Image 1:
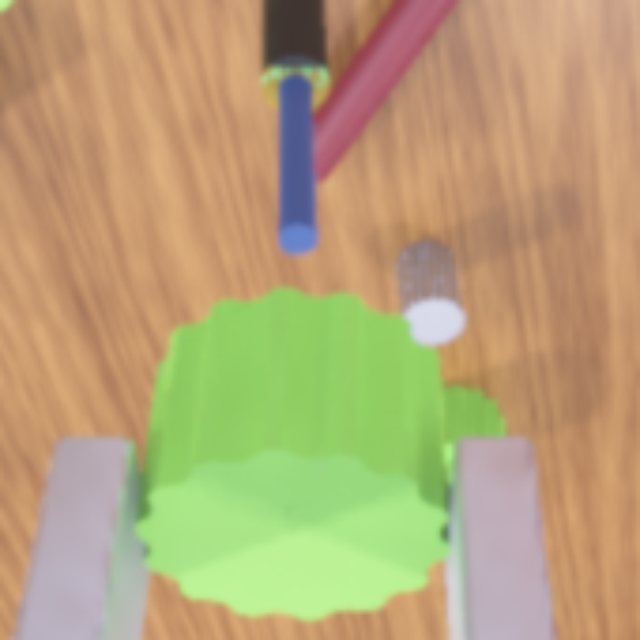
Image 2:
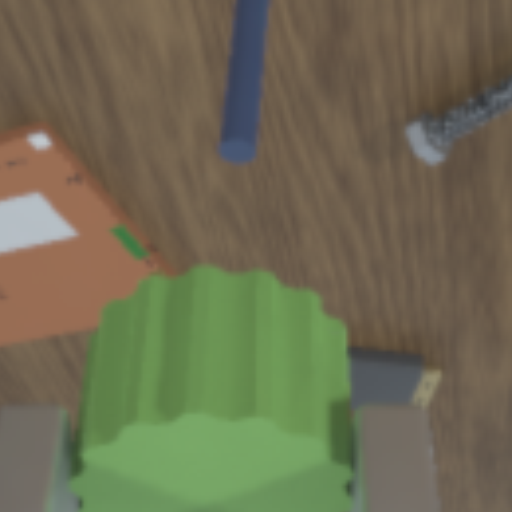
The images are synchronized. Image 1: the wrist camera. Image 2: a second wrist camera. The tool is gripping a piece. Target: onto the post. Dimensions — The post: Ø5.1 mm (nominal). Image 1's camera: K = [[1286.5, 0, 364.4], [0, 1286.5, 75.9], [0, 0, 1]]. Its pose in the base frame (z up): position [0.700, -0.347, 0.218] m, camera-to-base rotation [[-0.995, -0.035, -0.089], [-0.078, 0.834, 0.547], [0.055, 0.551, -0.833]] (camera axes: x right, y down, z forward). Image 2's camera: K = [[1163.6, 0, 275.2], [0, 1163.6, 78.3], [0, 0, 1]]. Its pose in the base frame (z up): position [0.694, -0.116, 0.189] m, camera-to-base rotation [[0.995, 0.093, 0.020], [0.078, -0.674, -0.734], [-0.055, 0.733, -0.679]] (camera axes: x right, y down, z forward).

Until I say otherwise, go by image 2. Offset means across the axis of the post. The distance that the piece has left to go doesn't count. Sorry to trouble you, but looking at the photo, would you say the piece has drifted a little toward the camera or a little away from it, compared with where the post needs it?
away
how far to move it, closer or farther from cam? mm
closer, 4 mm
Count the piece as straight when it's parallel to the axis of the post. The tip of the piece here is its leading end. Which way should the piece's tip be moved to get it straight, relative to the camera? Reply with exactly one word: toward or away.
toward
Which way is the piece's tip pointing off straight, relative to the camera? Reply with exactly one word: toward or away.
away
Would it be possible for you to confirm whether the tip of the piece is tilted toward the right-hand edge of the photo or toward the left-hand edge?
It is tilted toward the left-hand edge.
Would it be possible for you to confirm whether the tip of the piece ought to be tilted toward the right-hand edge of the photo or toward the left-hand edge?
It ought to be tilted toward the right-hand edge.
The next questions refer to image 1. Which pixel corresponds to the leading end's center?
[301, 380]
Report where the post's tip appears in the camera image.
[298, 239]
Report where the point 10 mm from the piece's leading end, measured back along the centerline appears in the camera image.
[297, 460]
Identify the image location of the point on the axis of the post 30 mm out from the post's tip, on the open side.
[301, 419]
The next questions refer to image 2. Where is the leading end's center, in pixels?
[219, 350]
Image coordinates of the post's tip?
[237, 151]
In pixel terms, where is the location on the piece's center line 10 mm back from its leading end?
[216, 422]
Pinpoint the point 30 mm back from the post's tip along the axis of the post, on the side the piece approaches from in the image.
[217, 350]
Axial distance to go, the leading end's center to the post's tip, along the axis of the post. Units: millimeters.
28 mm
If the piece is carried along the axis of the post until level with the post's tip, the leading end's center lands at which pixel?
[237, 169]
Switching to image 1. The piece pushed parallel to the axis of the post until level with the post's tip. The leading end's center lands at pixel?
[298, 217]
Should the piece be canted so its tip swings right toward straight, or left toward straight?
Left
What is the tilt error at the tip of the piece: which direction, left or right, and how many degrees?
Right, 3°
